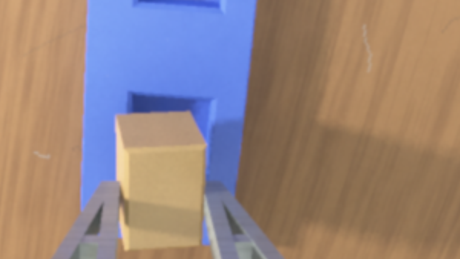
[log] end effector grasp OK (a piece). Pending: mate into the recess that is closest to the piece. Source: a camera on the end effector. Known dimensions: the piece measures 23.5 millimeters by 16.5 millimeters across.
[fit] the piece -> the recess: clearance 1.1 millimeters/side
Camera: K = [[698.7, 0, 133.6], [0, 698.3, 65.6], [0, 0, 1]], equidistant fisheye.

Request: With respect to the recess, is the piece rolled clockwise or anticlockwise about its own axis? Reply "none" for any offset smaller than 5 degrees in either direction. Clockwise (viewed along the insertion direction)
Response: none
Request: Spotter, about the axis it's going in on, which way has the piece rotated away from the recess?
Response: Counterclockwise
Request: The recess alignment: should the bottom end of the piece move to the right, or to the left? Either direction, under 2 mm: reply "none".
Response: right
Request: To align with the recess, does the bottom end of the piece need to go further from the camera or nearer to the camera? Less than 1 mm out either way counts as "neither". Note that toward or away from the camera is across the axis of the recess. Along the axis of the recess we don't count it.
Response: neither
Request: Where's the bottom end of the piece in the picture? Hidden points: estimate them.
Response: (152, 159)
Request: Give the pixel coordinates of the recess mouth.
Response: (167, 149)
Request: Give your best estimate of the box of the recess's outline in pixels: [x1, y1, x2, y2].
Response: [126, 95, 212, 200]
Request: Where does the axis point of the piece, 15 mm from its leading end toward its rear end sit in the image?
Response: (161, 189)
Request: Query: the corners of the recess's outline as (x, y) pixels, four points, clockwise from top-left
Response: (131, 95), (212, 102), (201, 200), (126, 194)
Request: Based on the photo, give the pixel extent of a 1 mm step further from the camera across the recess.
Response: 3.8
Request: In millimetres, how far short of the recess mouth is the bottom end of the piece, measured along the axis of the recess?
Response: 7.6 mm
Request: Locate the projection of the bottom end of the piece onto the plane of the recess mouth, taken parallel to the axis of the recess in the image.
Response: (154, 146)
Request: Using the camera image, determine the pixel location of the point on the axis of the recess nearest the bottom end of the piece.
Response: (166, 162)
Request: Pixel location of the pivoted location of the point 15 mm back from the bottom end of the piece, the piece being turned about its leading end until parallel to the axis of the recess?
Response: (148, 189)
